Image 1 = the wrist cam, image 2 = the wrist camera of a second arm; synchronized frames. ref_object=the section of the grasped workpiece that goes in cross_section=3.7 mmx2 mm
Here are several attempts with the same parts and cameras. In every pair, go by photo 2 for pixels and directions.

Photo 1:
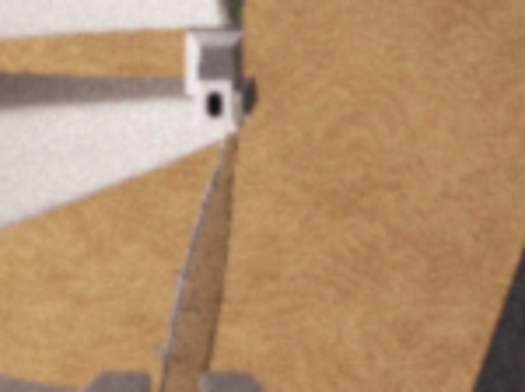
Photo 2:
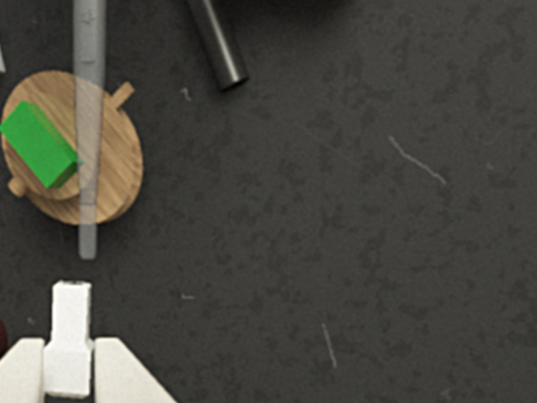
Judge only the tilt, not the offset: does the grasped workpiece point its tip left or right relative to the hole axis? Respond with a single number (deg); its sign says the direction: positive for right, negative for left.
2
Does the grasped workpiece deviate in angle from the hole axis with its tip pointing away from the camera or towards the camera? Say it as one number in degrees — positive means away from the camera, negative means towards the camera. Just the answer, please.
5
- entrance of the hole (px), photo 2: (72, 284)
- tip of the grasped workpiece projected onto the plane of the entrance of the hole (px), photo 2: (86, 283)

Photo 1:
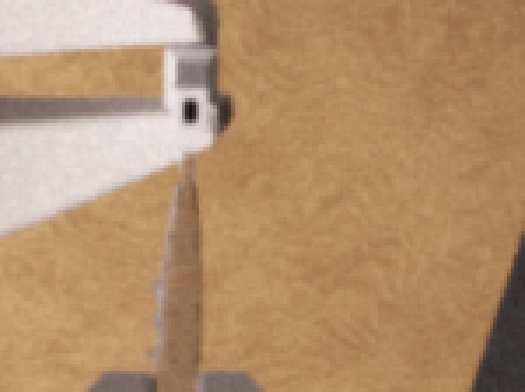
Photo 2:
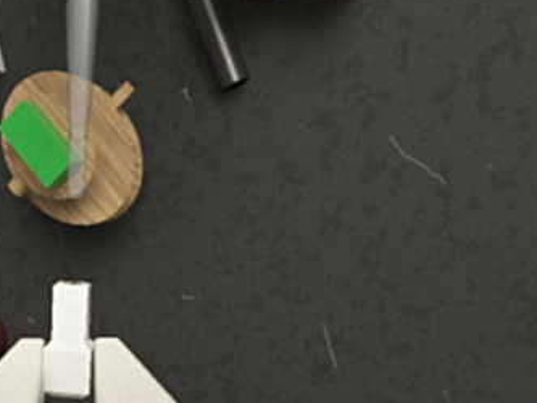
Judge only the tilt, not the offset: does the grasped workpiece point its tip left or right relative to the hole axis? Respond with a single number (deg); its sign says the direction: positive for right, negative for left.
0
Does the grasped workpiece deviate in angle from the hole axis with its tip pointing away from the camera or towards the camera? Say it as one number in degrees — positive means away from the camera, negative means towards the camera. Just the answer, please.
0
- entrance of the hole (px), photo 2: (72, 284)
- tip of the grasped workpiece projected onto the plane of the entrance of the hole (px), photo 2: (72, 284)

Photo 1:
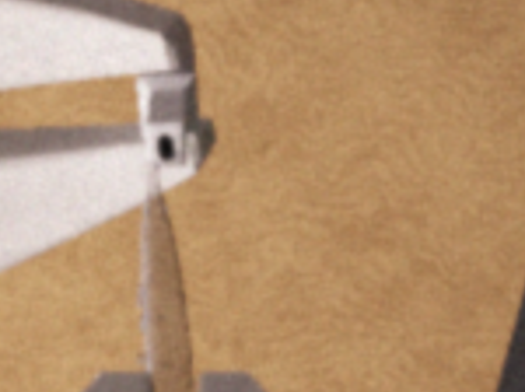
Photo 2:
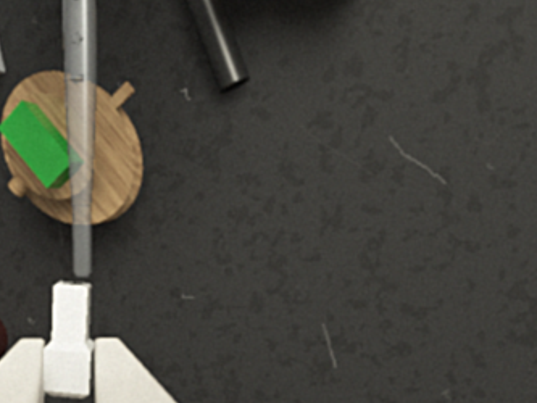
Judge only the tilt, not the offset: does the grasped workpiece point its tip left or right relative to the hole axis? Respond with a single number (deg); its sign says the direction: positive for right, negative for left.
3
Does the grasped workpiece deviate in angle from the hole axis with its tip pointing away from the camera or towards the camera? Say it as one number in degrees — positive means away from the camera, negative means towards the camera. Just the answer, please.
-5
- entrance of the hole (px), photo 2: (72, 284)
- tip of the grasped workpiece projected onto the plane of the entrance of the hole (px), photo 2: (81, 286)

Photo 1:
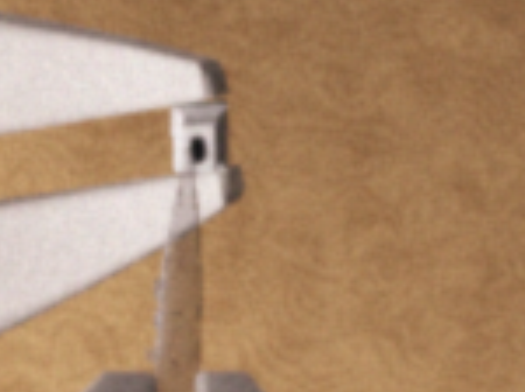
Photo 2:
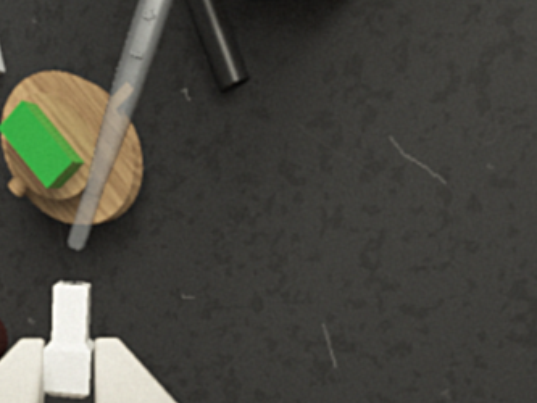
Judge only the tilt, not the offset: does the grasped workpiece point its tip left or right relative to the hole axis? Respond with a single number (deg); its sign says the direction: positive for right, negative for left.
-16
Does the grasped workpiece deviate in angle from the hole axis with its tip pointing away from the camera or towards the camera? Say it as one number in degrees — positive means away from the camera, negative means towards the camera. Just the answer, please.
2
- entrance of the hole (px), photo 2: (72, 284)
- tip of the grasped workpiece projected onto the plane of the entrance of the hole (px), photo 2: (73, 284)

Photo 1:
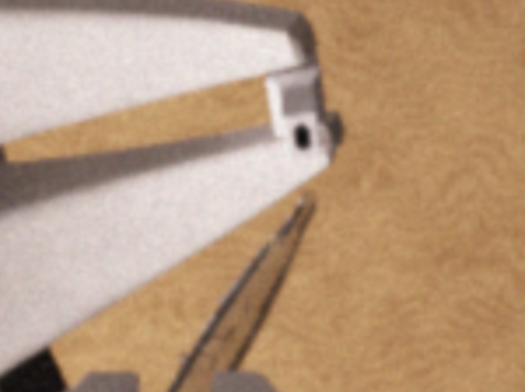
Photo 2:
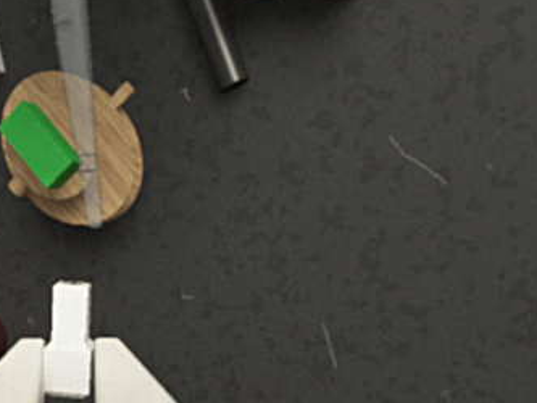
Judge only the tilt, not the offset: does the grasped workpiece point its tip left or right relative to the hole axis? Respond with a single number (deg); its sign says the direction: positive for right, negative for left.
10
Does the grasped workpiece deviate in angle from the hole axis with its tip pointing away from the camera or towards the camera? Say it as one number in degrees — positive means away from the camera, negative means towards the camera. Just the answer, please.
12
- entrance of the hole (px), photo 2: (72, 284)
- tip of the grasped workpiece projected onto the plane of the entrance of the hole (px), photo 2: (92, 285)

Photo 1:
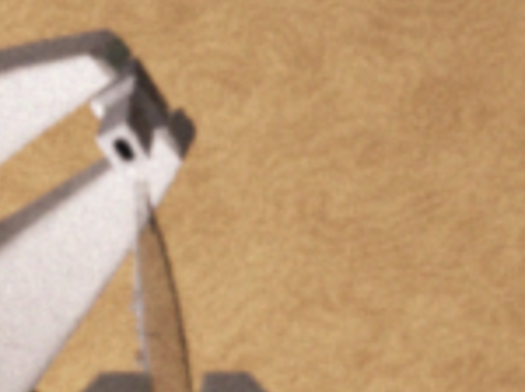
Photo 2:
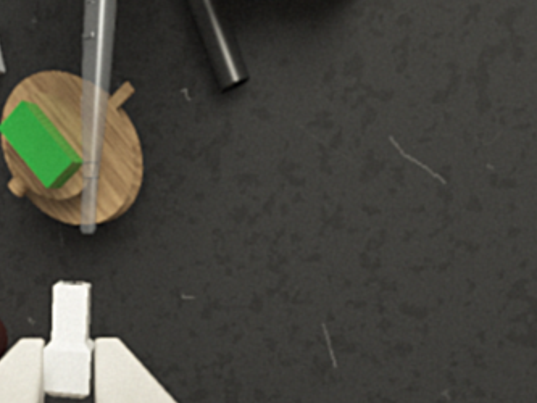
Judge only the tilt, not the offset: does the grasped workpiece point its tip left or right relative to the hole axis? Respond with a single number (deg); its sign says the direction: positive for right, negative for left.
-1
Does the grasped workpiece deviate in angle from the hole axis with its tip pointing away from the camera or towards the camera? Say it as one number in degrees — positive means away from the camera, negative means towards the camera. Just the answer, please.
-7
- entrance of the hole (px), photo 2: (72, 284)
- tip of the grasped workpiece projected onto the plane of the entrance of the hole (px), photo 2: (85, 283)
